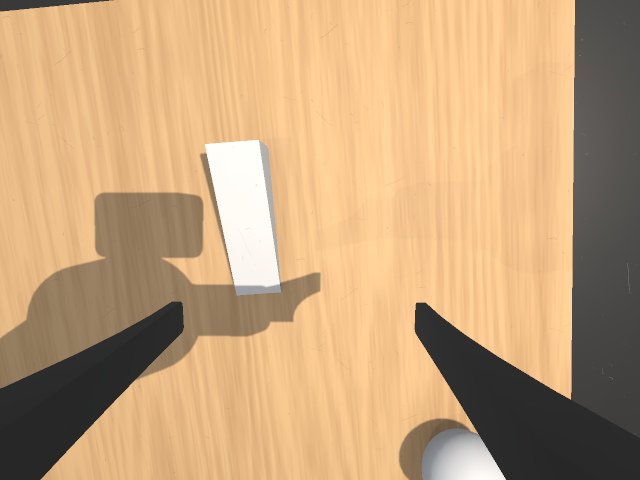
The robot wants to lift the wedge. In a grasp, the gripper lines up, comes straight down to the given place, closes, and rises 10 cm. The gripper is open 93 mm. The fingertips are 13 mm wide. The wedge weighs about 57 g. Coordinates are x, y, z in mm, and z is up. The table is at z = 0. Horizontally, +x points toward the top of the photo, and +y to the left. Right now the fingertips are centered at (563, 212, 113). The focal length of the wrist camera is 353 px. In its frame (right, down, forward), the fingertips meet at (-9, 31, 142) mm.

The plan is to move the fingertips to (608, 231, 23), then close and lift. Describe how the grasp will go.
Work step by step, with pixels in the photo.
Open fingertips: (206, 199) and (351, 199)
Their height above the table: 23 mm
Way in: clear.
The fingers overlap it by 4 mm from their tips.
Width at the pads: 32 mm
Once gripped, the pads press on it head-on.
Weight: about 57 g
Center of mass: (246, 203), 3 mm horizontally from the middle of where it's gripped
The pads can hold that.
Answer: It's held firmly, and lifts cleanly.
